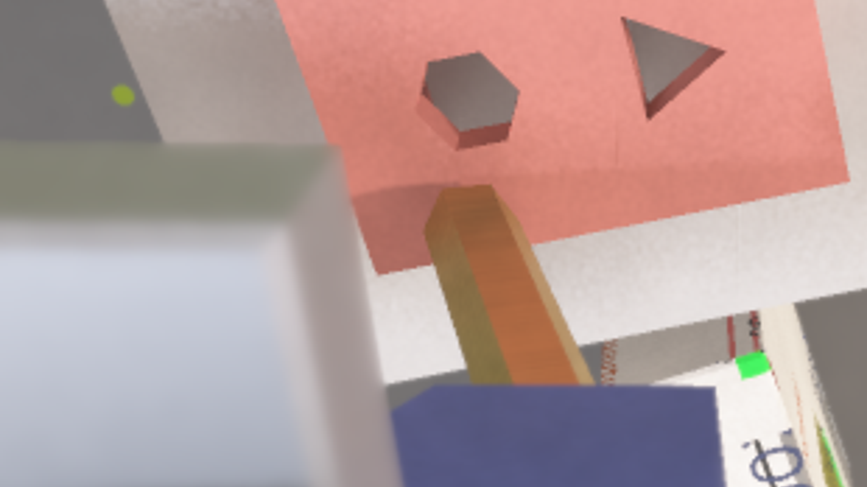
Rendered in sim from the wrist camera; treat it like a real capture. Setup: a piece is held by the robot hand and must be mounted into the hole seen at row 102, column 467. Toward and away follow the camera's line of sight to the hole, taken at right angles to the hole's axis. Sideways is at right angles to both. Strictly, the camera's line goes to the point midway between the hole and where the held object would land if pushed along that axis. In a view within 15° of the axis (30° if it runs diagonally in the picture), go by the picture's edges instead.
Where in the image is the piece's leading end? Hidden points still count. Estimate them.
(470, 224)
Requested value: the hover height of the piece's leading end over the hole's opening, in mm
2.6
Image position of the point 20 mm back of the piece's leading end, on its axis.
(501, 301)
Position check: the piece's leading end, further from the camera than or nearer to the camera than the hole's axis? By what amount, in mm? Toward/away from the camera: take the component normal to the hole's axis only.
10.1 mm further
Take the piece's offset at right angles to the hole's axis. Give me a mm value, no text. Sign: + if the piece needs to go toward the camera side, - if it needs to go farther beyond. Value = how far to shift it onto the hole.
10.1
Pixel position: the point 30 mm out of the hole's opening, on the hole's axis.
(430, 229)
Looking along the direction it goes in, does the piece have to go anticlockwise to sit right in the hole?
Yes
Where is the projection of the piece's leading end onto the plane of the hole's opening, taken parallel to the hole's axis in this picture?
(473, 213)
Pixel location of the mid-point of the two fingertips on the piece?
(586, 481)
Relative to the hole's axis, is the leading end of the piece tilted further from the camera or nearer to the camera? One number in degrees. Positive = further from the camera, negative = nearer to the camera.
7
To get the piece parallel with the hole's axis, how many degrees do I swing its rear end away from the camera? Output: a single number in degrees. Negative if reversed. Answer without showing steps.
7
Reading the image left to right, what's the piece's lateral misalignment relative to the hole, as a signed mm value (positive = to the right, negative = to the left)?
+3.0 mm
